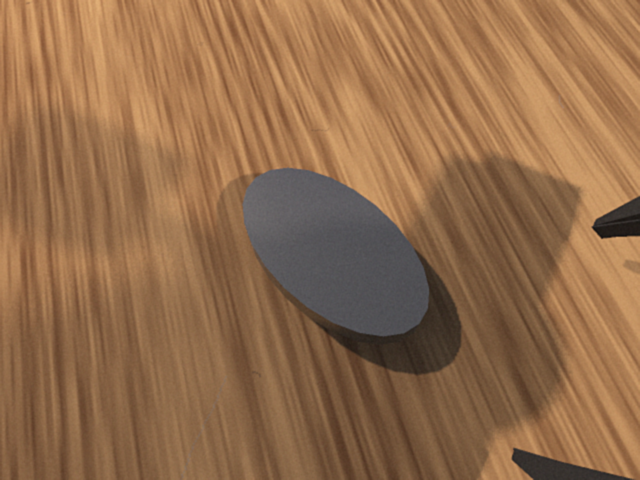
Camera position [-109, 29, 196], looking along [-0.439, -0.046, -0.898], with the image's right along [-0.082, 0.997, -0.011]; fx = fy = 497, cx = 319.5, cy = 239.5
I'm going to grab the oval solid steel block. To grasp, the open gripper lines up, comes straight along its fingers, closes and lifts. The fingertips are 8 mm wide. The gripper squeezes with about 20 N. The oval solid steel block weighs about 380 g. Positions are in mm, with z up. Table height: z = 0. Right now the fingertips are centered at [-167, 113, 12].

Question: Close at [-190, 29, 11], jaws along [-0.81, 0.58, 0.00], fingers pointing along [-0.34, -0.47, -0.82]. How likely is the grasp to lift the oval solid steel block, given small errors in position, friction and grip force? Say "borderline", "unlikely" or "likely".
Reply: likely
